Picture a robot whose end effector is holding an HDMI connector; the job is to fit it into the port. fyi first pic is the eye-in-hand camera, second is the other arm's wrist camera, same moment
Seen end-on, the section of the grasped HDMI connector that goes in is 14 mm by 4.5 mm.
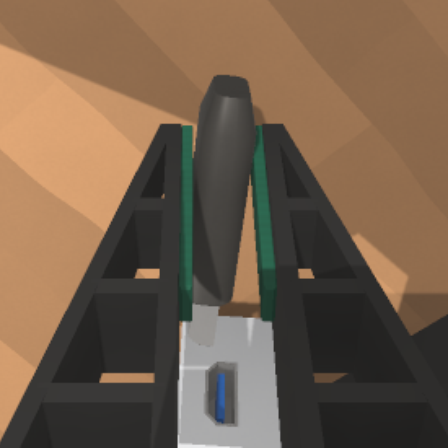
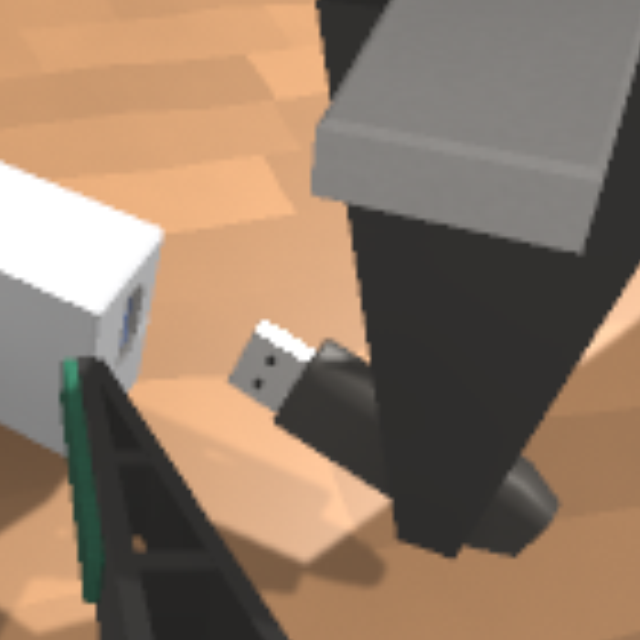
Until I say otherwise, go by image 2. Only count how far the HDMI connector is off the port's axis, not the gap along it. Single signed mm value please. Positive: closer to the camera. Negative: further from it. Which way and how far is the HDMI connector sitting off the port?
-3.5
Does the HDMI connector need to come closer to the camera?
Yes.
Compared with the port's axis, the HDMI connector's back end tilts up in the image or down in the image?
down
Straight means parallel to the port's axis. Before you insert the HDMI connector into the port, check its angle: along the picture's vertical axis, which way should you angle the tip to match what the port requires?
Down
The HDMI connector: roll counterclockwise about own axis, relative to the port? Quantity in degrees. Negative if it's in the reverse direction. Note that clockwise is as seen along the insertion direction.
+2
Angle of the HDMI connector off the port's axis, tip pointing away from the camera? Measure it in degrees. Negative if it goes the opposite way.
-5
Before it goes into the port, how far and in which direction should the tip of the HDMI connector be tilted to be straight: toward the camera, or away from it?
5° away from the camera
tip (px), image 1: (199, 323)
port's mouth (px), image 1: (221, 392)
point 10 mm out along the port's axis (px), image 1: (224, 354)
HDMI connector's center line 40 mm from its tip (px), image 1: (226, 122)
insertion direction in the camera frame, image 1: [-0.06, 0.89, 0.44]
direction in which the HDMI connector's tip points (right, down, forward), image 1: [-0.11, 0.95, 0.30]
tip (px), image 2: (246, 347)
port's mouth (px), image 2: (130, 322)
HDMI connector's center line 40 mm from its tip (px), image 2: (491, 501)
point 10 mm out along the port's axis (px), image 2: (189, 348)
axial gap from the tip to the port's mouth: 17.2 mm
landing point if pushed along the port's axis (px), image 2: (145, 303)
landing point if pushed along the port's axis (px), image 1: (194, 390)
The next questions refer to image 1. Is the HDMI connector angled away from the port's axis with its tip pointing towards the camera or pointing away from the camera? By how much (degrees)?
towards, 9 deg
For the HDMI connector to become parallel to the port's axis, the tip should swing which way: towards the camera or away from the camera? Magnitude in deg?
away, 9 deg
